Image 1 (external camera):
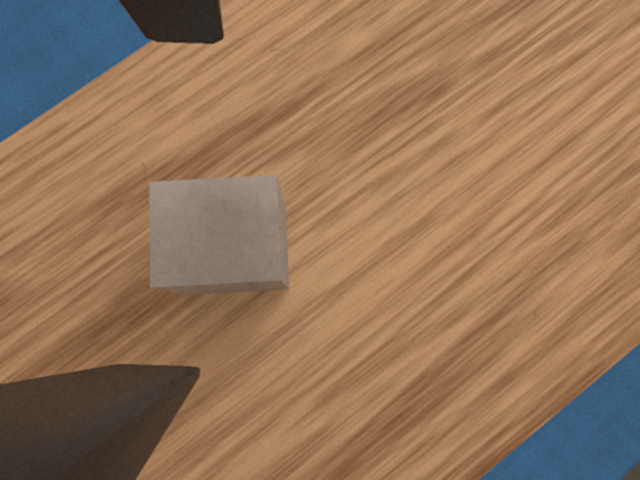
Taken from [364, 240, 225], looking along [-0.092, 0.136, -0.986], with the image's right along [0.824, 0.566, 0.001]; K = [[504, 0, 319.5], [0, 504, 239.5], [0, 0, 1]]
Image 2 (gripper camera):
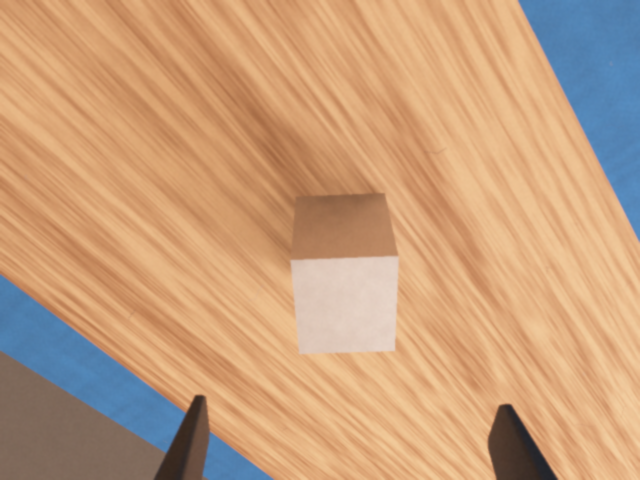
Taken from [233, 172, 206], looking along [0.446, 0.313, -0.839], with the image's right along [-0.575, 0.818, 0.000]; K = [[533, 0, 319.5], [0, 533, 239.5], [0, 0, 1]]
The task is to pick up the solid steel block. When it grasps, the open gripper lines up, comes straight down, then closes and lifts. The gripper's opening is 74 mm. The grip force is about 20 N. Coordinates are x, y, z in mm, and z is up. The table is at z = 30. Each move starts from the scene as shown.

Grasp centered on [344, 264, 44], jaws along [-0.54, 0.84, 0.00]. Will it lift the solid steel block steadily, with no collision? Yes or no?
No

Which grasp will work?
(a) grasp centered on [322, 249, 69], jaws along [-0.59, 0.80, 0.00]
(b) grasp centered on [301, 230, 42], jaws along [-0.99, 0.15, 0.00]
(a)

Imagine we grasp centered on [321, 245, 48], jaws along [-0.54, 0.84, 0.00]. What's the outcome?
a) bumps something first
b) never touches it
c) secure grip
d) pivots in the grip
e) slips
c

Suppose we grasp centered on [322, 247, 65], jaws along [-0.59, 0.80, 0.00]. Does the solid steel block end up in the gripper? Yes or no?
Yes

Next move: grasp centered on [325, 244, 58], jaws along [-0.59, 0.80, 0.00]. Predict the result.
It's held firmly, and lifts cleanly.
